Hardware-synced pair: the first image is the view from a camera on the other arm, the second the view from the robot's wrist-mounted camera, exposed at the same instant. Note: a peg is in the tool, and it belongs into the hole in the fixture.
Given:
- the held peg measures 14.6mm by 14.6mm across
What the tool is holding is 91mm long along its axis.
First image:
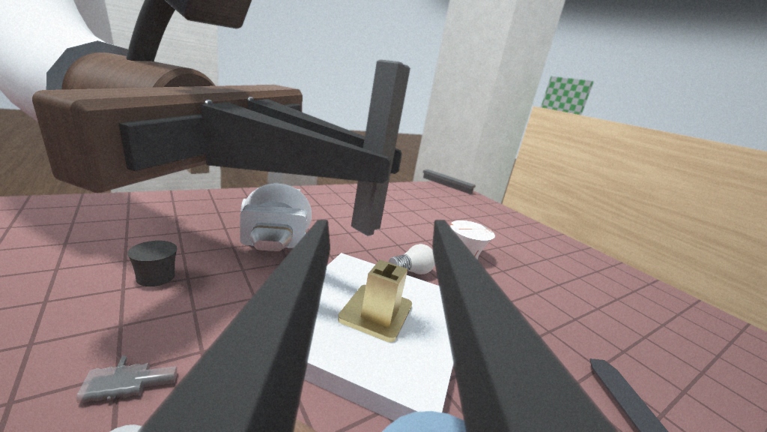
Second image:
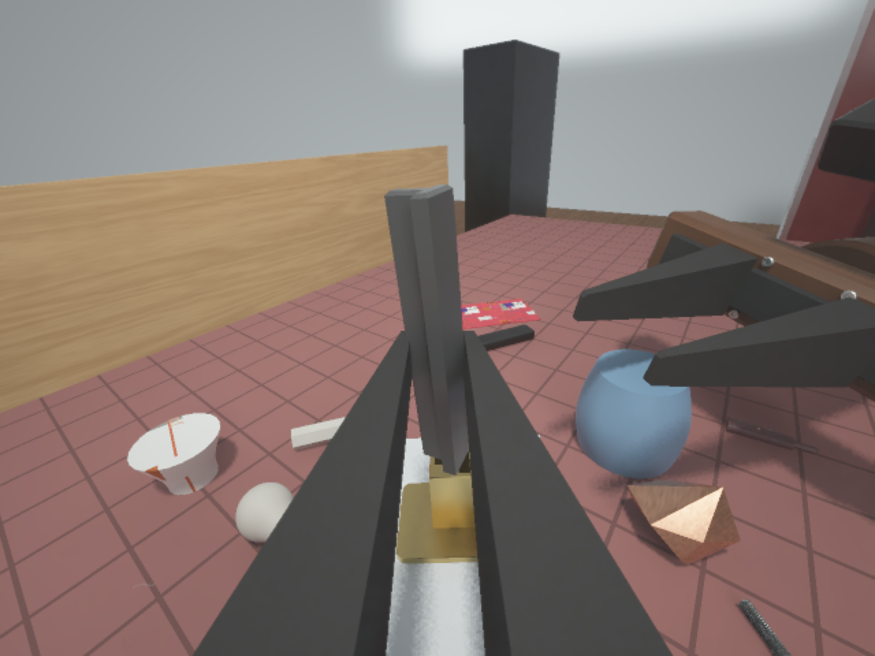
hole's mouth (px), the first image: (388, 270)
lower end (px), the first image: (368, 230)
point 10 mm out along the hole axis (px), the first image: (391, 256)
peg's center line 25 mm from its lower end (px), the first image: (375, 189)
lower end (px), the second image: (445, 456)
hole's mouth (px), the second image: (451, 459)
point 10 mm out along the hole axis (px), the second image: (451, 441)
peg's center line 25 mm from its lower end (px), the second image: (438, 401)
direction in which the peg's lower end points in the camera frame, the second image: [0.09, 0.88, 0.46]
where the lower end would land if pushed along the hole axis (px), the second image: (447, 494)
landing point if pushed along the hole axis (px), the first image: (363, 260)
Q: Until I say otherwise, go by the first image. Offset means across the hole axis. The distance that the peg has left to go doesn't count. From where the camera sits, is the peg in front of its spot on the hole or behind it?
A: behind
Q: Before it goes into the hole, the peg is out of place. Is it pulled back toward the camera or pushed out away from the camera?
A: Pushed out
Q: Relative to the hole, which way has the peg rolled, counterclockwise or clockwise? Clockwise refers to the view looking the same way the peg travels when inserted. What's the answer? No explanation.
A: clockwise
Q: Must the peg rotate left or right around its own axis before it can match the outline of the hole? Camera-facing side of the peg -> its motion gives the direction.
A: right
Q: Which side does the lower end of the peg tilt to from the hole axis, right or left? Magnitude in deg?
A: 1 degree left
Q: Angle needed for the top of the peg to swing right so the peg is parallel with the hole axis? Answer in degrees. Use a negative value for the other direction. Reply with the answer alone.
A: -1
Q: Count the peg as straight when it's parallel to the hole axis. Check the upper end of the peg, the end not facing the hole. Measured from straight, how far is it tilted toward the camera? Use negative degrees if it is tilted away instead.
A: -3°
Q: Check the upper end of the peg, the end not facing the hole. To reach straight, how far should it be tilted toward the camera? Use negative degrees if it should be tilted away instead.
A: 3°
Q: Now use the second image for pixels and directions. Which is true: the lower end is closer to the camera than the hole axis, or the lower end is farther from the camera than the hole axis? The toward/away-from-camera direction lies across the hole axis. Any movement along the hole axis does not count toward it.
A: closer
